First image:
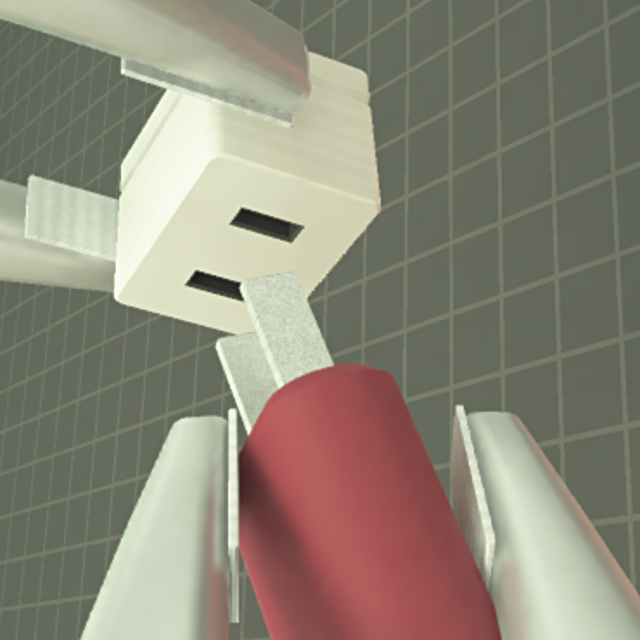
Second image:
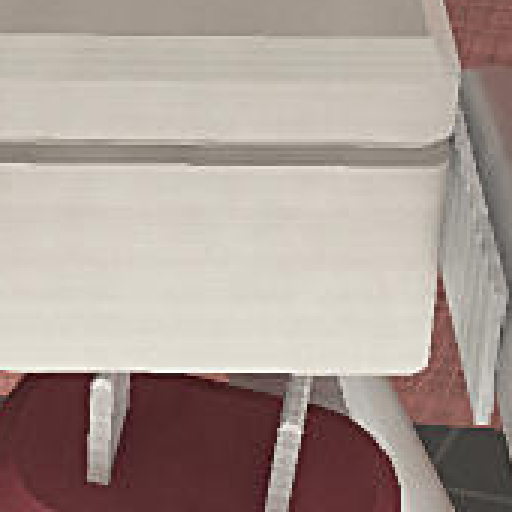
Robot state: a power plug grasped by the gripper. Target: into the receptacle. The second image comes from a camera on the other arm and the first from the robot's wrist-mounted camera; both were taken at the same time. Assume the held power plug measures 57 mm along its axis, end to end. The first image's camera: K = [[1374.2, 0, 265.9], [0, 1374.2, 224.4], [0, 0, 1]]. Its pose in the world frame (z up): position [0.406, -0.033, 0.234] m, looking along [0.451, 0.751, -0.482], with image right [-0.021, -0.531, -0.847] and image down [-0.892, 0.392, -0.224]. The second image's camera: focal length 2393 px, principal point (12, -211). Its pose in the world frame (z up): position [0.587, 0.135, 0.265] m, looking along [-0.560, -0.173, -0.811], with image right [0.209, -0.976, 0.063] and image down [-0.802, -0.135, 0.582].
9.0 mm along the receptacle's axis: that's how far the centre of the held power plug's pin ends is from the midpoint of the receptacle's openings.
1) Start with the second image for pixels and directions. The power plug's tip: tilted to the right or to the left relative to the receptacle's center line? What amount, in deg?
right, 2°
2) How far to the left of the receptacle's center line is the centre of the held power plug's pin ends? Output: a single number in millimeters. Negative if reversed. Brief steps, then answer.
Tip at (205, 364), receptacle at (177, 259)
Gap along the axis ≈ 9.0 mm
Pushed straight in, it lands at (210, 259)
Its miss has a component of 33.8 px to the right
Scale that way ≈ 15.39 px/mm
Offset = 33.8 / 15.39 = 2.2 mm
=> -2.2
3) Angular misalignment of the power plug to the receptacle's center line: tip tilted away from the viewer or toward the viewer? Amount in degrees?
toward, 20°
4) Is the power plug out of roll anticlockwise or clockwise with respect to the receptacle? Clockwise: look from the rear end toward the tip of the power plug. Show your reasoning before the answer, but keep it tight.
Across its tip, its midline runs from (102, 340) to (310, 388)
Matched to the receptacle, that would run from (99, 363) to (311, 365)
So it's rolled about 14° anticlockwise
=> anticlockwise
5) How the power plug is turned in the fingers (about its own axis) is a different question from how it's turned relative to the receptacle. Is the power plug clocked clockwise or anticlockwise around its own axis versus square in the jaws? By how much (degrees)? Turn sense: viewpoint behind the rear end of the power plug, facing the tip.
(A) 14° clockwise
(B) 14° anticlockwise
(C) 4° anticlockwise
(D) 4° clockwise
A
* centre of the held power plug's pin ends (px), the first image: (253, 307)
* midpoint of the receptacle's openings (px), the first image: (243, 256)
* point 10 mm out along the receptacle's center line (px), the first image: (244, 324)
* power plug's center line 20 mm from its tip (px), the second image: (190, 494)
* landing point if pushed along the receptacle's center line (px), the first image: (251, 246)
